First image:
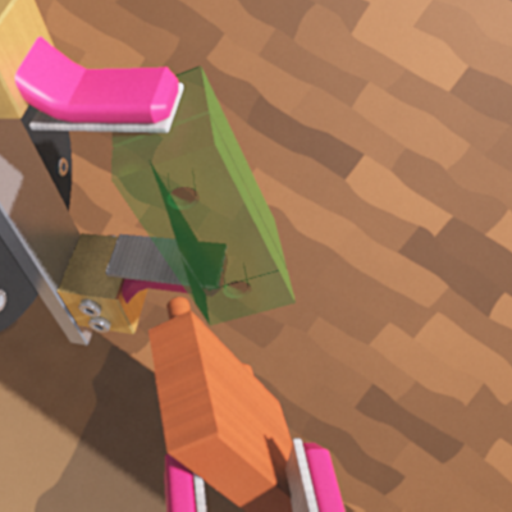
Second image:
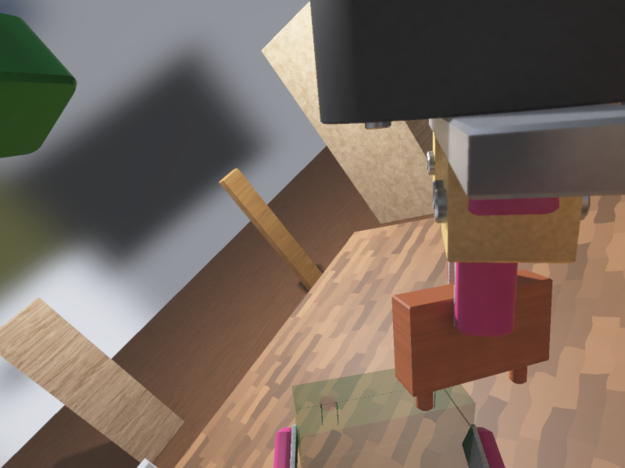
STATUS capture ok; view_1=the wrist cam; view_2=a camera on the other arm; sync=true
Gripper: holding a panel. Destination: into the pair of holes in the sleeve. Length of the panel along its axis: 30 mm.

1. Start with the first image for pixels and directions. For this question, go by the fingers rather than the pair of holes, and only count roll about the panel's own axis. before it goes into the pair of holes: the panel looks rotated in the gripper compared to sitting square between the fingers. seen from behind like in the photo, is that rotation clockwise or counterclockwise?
counterclockwise
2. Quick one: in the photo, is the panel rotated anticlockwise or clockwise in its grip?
It's rotated anticlockwise in its grip.
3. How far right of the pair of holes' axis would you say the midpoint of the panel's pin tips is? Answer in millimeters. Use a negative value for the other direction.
-3
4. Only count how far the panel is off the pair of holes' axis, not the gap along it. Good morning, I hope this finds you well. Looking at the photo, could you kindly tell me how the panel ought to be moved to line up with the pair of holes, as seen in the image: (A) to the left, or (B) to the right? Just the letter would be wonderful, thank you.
B
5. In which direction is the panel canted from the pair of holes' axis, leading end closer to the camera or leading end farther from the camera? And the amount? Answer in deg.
2° farther
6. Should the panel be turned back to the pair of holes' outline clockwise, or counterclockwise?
clockwise
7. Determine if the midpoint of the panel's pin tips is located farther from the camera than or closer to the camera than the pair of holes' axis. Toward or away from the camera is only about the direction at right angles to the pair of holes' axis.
Farther
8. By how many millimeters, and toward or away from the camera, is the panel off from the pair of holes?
24 mm away from the camera.
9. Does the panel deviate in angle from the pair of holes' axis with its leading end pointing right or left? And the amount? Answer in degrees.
6° left
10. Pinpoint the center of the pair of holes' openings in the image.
[212, 247]
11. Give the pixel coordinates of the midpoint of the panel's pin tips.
[210, 337]
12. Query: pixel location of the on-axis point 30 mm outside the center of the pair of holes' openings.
[234, 404]
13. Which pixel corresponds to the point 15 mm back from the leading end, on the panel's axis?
[227, 405]
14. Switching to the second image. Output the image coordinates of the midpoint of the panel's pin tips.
[472, 393]
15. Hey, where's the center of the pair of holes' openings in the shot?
[379, 394]
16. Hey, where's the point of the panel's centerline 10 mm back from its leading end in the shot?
[472, 359]
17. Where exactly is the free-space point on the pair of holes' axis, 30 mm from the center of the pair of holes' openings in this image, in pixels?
[377, 298]
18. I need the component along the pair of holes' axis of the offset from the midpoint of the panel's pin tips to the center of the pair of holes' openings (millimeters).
3
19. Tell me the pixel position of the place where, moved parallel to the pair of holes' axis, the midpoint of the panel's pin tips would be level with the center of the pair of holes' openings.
[471, 403]
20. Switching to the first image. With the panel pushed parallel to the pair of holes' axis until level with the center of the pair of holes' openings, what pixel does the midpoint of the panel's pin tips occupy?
[209, 323]
